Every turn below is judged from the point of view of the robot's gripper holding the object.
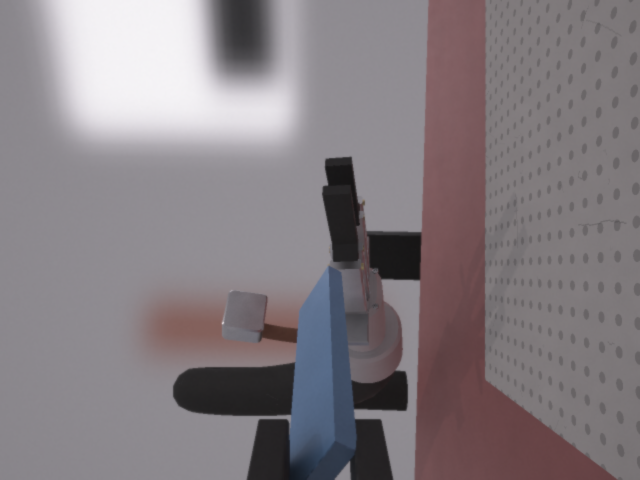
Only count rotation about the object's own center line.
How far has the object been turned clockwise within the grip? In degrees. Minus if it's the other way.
30

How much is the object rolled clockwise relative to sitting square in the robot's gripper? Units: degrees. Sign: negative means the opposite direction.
30
